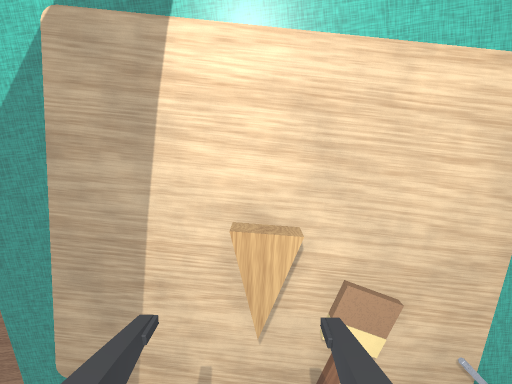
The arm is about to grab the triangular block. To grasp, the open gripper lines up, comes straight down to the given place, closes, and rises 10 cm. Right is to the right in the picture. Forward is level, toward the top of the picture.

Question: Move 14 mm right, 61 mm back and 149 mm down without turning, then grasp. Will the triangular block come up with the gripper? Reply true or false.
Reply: true

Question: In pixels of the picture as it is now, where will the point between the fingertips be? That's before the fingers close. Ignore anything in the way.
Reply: (263, 280)

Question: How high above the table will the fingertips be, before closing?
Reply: 11 mm

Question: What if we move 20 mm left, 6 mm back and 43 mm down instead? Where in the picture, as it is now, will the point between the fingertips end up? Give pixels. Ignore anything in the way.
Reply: (214, 284)

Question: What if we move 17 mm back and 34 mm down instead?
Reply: (243, 308)

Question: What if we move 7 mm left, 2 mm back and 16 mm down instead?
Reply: (228, 304)
